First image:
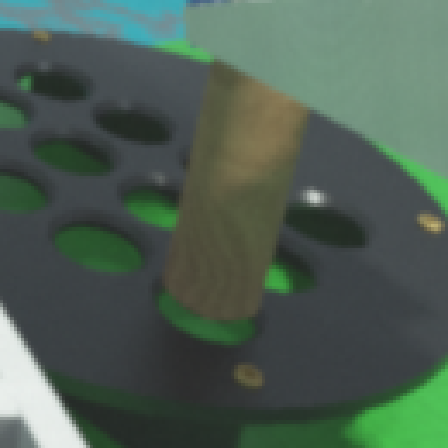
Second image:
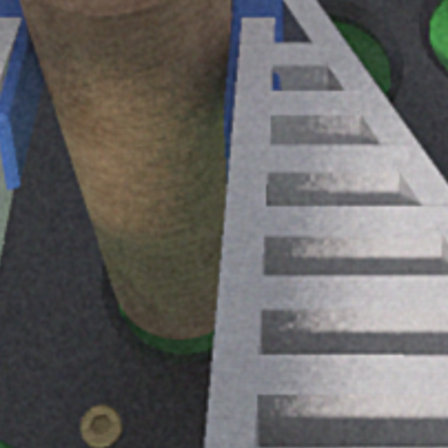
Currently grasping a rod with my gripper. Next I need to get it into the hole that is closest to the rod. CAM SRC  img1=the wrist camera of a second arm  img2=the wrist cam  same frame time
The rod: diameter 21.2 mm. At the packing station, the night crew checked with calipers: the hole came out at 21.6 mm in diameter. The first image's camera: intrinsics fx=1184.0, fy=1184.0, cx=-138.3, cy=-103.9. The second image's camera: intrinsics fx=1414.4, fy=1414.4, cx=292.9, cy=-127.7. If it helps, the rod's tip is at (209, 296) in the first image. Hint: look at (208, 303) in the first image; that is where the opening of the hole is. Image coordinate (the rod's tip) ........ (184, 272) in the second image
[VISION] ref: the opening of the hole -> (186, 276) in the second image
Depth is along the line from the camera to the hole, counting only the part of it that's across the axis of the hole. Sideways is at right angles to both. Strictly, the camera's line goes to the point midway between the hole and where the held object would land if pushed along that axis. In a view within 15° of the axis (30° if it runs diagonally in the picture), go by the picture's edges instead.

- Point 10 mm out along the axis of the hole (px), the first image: (217, 266)
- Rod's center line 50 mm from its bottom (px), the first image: (257, 96)
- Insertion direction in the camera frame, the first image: [-0.11, 0.94, 0.31]
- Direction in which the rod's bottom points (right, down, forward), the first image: [-0.11, 0.95, 0.31]
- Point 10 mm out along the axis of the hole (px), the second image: (181, 252)
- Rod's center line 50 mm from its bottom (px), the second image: (152, 119)
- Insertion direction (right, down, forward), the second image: [0.02, 0.59, 0.81]
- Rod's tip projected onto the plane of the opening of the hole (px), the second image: (185, 277)
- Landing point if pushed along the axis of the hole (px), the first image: (207, 304)
